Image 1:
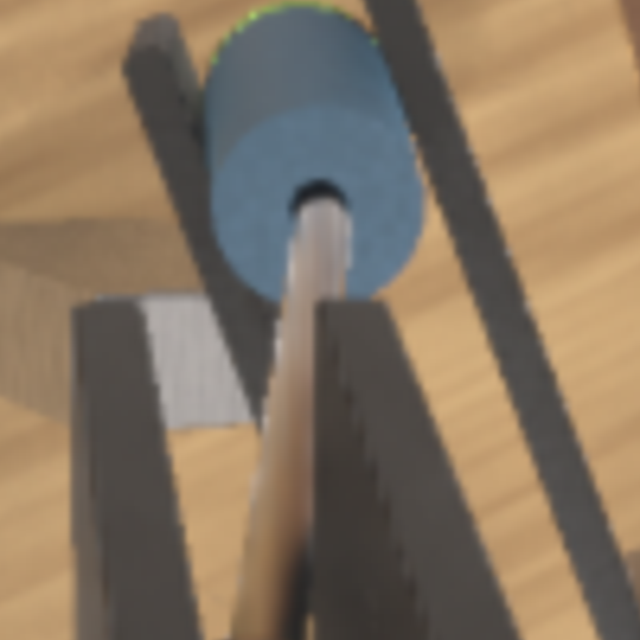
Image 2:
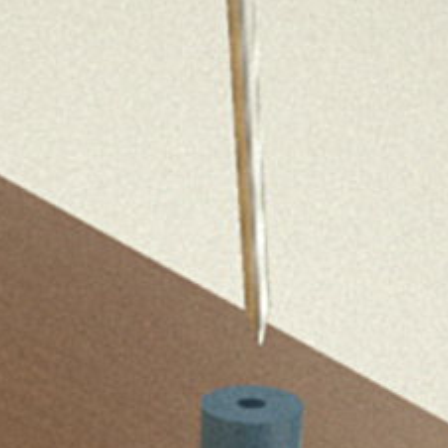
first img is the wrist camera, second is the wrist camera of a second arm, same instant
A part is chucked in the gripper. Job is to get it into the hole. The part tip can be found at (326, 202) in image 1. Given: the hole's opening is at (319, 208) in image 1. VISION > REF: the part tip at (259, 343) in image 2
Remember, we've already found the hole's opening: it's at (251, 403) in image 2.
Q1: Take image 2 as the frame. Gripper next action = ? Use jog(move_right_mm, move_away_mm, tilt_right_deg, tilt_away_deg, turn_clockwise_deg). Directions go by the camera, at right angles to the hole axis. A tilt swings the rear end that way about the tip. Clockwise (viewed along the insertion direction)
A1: jog(-0.7, -2.3, 5, -1, 0)
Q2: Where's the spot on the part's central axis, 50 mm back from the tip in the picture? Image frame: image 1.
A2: (278, 558)
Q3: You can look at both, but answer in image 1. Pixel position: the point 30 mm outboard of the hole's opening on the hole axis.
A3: (350, 389)
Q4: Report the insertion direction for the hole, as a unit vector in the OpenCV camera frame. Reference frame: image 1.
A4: [0.04, -0.27, 0.96]
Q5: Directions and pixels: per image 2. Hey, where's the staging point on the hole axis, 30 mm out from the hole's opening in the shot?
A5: (261, 143)
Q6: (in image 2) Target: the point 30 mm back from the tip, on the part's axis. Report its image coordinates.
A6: (244, 76)
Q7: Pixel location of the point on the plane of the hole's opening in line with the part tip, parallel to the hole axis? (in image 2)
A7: (257, 396)
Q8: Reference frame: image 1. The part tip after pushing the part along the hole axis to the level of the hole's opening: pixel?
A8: (320, 168)
